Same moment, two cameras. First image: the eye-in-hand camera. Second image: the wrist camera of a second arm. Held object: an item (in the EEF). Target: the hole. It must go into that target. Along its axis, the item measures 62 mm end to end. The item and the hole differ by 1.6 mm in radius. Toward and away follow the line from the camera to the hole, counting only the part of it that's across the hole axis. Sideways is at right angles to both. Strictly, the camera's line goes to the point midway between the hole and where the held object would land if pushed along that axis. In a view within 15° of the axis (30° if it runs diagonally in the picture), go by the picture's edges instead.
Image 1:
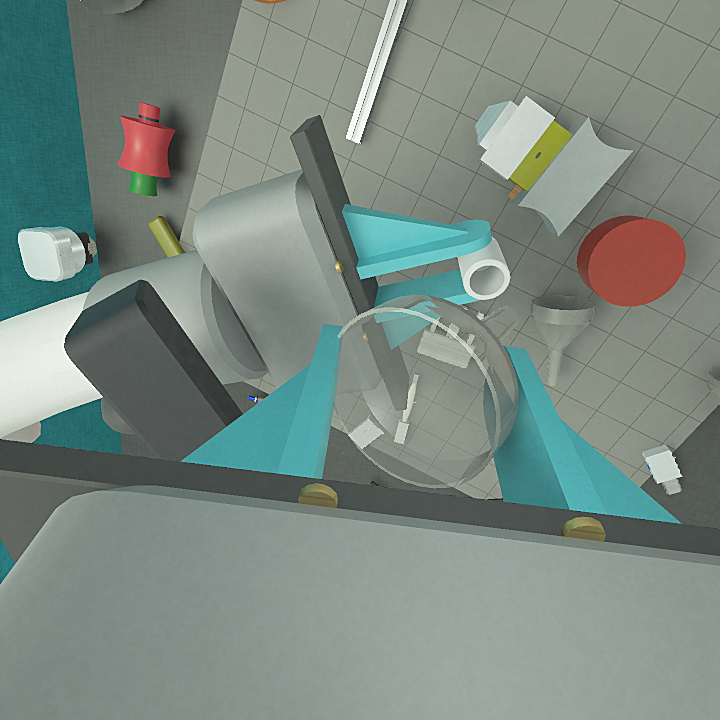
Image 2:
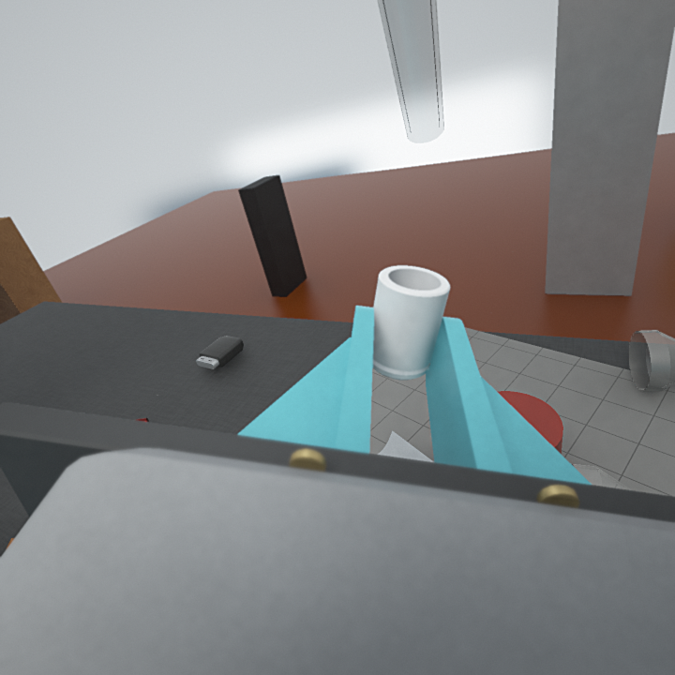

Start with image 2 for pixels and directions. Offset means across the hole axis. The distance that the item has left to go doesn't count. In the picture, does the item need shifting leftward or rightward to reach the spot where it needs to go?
It needs shifting rightward.
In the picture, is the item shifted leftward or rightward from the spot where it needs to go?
It's shifted leftward.
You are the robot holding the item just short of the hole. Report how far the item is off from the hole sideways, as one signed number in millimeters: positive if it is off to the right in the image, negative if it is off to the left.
-4 mm
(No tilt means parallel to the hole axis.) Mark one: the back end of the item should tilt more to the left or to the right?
right
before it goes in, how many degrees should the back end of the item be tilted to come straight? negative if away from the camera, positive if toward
-30°
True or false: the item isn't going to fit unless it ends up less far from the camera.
True
